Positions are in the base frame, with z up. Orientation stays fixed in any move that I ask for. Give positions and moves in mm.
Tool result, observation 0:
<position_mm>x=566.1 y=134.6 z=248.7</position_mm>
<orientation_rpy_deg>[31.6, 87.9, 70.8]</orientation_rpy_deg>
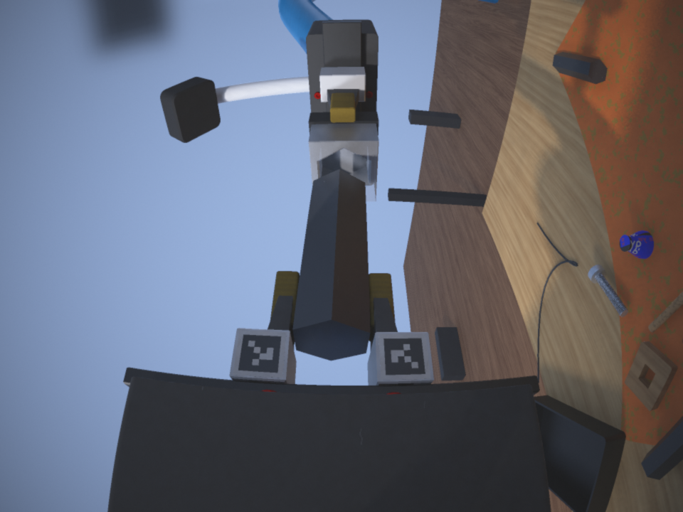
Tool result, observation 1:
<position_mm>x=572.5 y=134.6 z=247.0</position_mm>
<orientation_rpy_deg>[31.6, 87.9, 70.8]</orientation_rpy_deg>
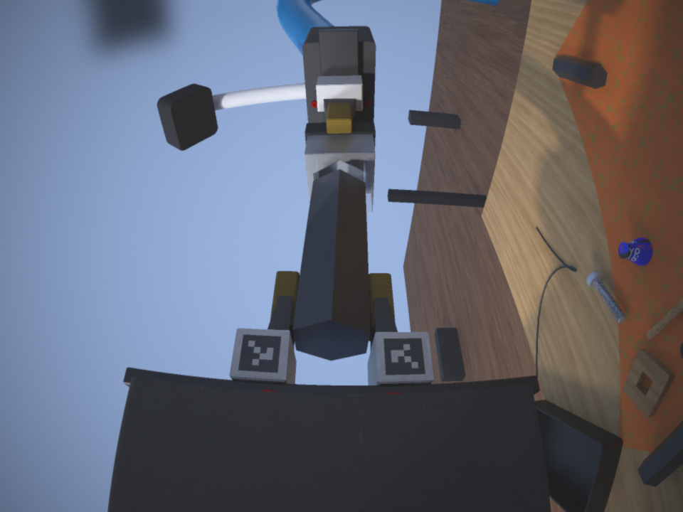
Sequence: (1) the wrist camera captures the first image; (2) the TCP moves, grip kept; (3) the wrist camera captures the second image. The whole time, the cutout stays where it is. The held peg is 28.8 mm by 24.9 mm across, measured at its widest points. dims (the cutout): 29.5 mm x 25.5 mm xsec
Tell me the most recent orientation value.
[31.6, 87.9, 70.8]
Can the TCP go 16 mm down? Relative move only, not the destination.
x=0.0 y=0.0 z=-16.0
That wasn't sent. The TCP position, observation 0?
x=566.1 y=134.6 z=248.7
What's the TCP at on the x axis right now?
572.5
